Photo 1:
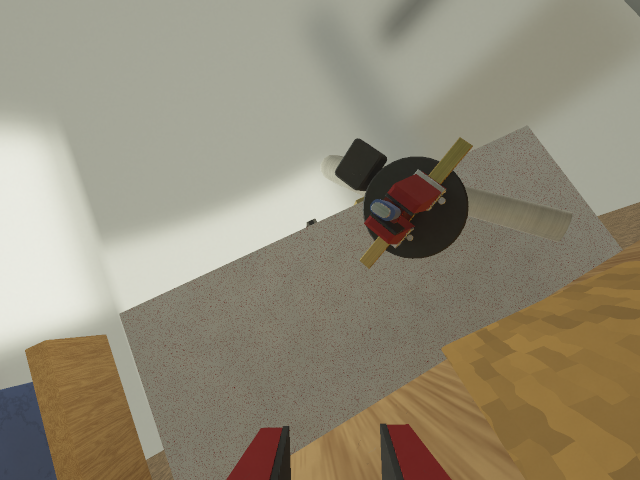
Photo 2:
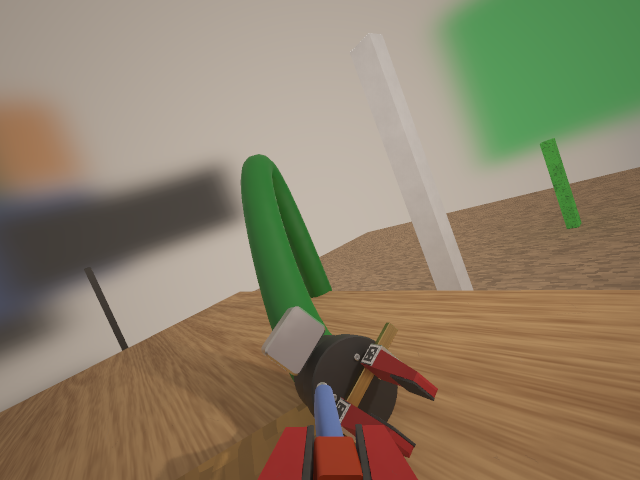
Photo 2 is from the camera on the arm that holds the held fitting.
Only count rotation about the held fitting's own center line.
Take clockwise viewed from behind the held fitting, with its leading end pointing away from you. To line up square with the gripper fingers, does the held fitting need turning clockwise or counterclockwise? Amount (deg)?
counterclockwise, 5°

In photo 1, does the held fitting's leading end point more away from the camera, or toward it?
toward

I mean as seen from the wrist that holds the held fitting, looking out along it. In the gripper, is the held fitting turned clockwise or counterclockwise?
clockwise
